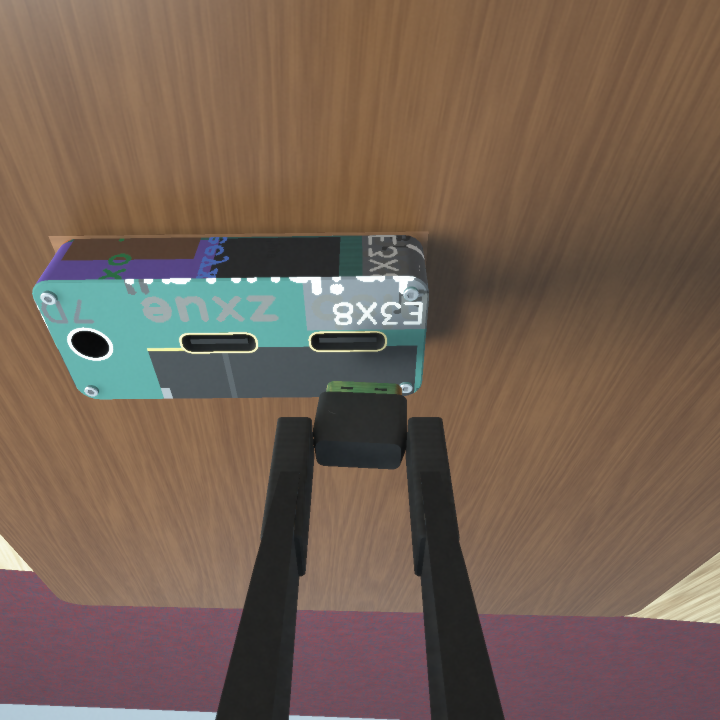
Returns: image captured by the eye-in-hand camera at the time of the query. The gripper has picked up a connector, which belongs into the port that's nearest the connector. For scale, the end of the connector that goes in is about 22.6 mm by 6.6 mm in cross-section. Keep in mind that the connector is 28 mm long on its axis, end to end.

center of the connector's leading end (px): (364, 390)
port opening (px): (347, 341)
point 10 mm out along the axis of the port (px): (347, 363)
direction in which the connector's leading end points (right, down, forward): [0.07, -0.57, 0.82]
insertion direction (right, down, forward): [0.00, -0.68, 0.73]
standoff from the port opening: 1.65 cm
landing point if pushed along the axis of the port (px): (364, 353)
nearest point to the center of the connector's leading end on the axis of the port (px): (347, 378)

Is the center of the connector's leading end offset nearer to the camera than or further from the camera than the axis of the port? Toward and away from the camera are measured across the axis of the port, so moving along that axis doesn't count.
further

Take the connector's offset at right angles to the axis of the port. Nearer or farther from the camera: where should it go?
nearer

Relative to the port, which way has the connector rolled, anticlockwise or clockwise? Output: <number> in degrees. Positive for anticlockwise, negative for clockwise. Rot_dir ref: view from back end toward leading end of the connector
-1

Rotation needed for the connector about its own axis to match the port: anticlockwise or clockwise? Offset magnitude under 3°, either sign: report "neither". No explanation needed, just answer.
neither

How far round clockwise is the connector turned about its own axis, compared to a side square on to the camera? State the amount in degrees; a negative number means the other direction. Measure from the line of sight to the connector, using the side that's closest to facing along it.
-4

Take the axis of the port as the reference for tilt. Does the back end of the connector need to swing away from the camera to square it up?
Yes

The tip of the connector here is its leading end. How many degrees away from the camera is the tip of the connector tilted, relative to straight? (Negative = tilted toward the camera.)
8°
